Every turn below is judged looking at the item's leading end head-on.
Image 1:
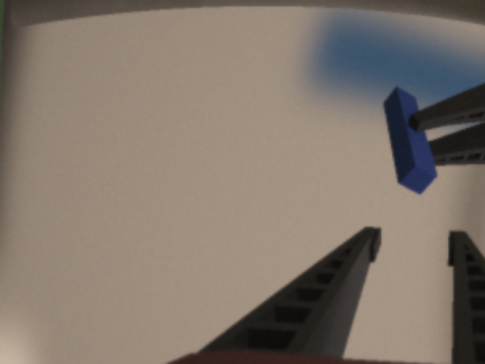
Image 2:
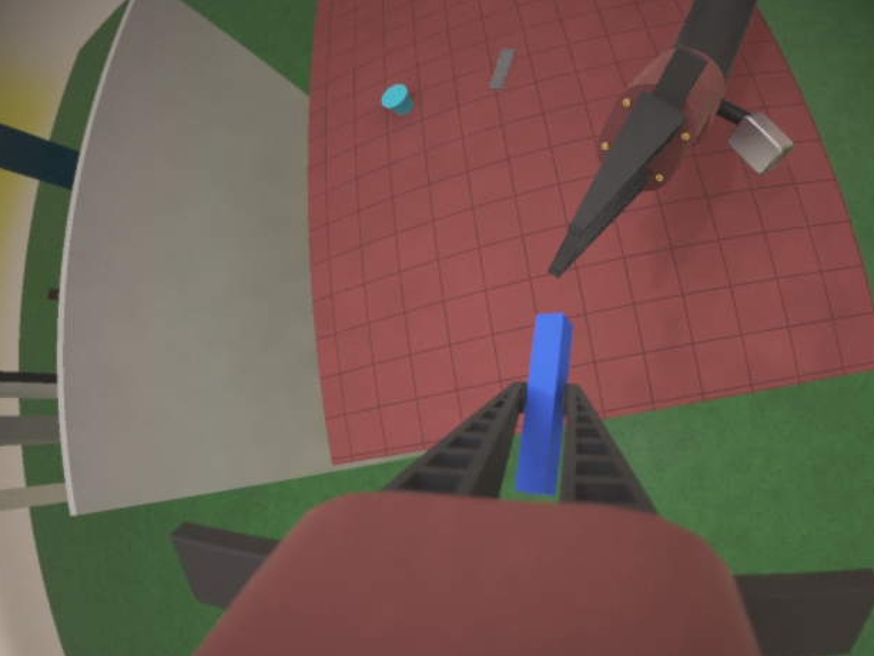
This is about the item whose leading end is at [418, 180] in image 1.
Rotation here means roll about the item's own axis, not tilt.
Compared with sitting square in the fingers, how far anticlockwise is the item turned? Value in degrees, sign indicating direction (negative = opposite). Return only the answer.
-20
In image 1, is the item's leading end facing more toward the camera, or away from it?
toward
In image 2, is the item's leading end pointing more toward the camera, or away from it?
away
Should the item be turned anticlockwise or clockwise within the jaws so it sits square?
anticlockwise
